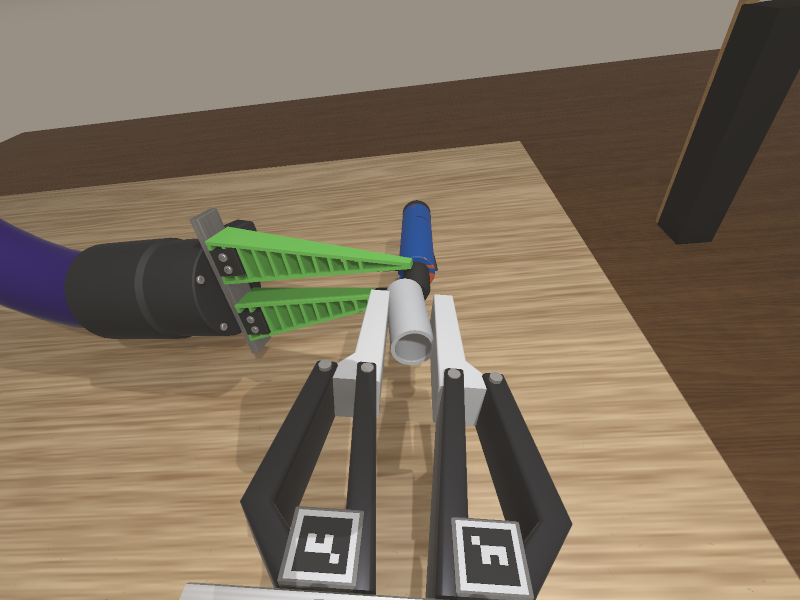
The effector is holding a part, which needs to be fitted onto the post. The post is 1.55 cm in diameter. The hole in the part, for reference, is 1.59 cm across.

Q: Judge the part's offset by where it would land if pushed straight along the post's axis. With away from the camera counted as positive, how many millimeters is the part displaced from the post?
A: -2.6 mm

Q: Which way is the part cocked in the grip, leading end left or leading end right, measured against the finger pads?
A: left

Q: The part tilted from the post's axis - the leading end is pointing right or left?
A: left

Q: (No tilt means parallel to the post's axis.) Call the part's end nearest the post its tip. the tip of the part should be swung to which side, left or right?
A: right

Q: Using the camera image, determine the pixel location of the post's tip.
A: (416,294)

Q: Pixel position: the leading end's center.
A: (404,294)

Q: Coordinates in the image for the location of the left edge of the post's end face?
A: (405,294)

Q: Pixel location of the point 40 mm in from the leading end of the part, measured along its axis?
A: (412,342)

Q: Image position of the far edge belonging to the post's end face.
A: (416,303)

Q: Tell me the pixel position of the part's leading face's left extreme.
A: (385,295)

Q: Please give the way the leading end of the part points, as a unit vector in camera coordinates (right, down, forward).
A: [-0.08, -0.57, 0.82]

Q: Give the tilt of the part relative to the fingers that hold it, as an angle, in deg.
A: 7 degrees

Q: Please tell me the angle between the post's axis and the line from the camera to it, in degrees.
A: 31 degrees

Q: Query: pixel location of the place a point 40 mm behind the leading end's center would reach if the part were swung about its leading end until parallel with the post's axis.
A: (401,342)

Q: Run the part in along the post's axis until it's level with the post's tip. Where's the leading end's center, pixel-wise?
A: (404,289)
